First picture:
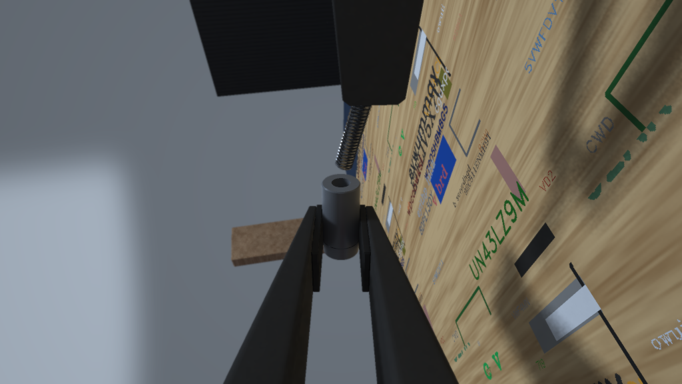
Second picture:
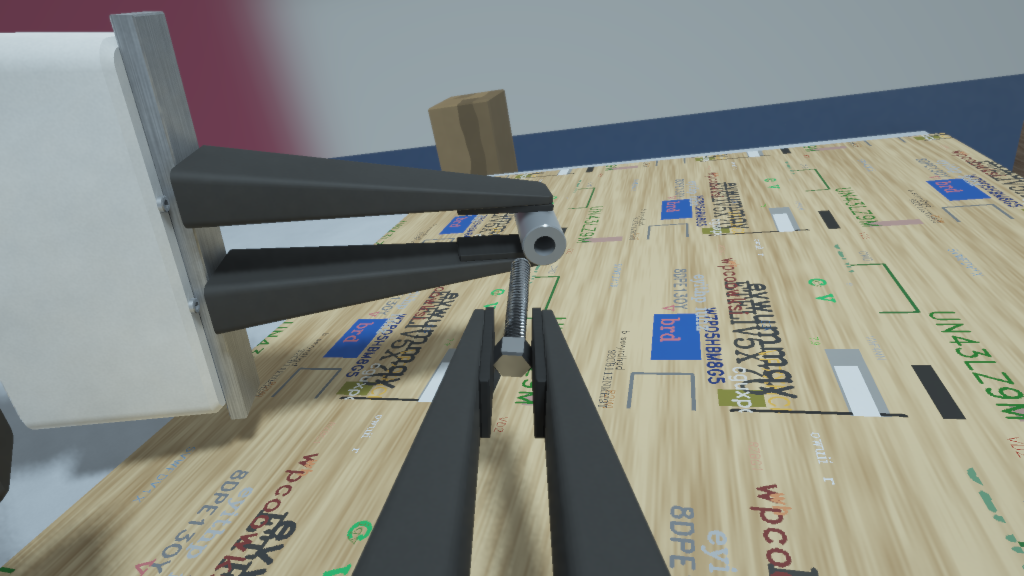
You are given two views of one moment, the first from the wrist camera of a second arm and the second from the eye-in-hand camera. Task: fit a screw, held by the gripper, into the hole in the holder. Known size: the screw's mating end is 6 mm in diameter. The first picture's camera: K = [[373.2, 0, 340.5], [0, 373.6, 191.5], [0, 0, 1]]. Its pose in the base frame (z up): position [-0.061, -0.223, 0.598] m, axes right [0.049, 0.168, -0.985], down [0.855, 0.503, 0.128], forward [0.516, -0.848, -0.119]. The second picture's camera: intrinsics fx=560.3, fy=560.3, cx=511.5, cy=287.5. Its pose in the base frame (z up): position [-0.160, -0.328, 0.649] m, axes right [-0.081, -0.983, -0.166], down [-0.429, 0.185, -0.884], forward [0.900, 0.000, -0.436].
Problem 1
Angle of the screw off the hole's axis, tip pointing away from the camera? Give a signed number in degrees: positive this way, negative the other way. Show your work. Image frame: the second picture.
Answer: Tip at (520, 264)
30 mm back along its center line: (514, 338)
If it were straight, that would be at (533, 316)
The difference has a component of 18.2 px farther from the camera
At about 3.27 px/mm, that's 18.2 / 3.27 = 5.6 mm
Its tail end leans asin(5.6 / 30) = 11° that way, so its tip points closer to the camera
Answer: -11
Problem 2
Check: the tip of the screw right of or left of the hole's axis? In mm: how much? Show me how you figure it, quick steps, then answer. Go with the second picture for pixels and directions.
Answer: Tip at (520, 264), hole at (544, 245)
Gap along the axis ≈ 11.5 mm
Pushed straight in, it lands at (517, 249)
Its miss has a component of 27.3 px left
Scale that way ≈ 3.14 px/mm
Offset = 27.3 / 3.14 = 8.7 mm
Answer: Left, 8.7 mm
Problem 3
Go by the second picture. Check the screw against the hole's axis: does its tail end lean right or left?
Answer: Left
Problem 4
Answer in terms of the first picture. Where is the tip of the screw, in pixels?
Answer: (343, 165)
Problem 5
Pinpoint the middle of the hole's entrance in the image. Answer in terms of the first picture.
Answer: (341, 182)
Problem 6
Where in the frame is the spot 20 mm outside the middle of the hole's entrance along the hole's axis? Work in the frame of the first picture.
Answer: (341, 130)
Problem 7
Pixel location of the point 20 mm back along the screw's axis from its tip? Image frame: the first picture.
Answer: (359, 111)
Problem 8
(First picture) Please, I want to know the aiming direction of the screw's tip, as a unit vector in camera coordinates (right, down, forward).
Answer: [-0.24, 0.75, 0.62]
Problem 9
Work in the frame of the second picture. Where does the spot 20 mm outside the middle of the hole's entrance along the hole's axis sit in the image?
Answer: (554, 274)
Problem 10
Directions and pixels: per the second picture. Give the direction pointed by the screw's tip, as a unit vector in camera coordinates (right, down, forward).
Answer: [0.07, -0.67, 0.74]
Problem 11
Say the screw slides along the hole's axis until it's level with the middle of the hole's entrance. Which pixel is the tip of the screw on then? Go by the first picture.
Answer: (343, 195)
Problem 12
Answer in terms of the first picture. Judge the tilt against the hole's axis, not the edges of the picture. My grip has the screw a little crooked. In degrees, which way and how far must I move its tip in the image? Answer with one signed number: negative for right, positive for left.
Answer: -14°
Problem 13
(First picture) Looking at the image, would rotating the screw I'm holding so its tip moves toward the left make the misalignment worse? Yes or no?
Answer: Yes
